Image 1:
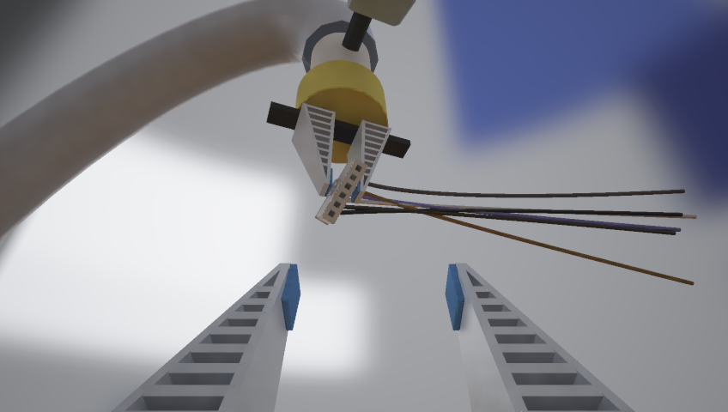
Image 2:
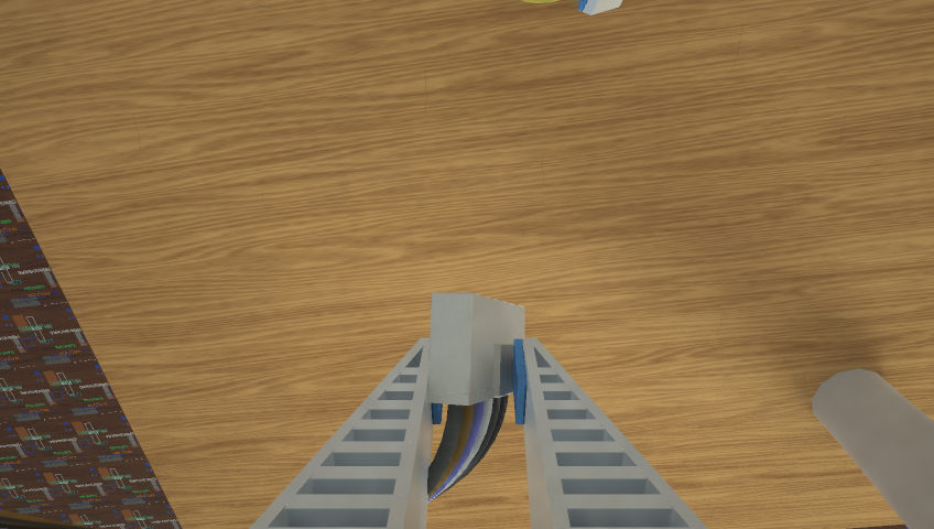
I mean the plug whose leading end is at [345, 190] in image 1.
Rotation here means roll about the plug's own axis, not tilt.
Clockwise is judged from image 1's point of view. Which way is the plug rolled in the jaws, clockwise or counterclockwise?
Clockwise
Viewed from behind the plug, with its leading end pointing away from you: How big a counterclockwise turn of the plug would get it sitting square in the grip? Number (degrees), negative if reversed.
-20
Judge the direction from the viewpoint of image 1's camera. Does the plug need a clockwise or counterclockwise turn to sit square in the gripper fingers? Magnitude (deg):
Counterclockwise, 20 deg
